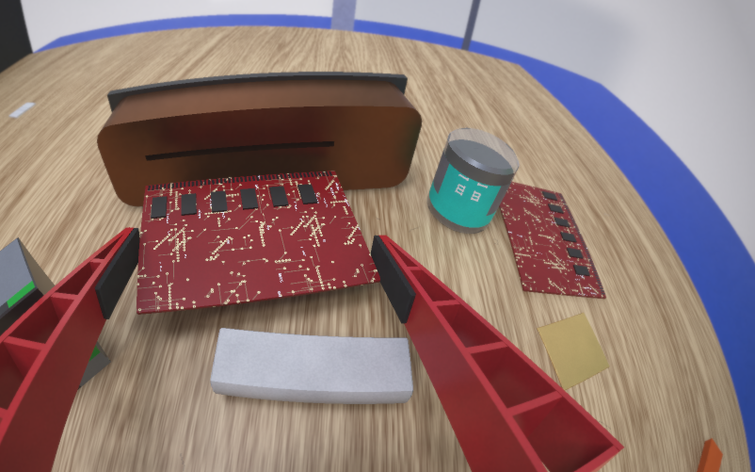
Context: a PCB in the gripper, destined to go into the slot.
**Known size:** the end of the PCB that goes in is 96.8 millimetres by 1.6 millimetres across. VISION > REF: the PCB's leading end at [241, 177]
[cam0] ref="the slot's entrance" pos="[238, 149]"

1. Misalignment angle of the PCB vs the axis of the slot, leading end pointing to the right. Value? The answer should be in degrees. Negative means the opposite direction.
-6

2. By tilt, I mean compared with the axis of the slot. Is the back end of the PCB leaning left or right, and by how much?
Right, 6°

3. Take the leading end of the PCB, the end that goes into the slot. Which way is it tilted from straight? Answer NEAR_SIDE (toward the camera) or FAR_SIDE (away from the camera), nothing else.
NEAR_SIDE

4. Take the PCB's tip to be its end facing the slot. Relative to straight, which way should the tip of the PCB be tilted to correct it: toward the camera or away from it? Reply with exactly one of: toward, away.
away

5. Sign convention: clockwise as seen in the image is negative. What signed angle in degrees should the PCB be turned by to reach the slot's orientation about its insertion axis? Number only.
5

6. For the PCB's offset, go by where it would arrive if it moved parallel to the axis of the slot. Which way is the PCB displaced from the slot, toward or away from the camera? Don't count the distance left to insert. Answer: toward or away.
away

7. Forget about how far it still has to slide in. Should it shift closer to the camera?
Yes
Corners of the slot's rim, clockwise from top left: [146, 155], [332, 141], [332, 146], [148, 160]
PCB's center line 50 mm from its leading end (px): [256, 261]
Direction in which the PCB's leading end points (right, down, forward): [-0.25, -0.76, 0.60]
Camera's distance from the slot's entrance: 17.4 cm
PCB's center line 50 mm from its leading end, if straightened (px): [243, 257]
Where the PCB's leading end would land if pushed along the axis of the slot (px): [242, 163]
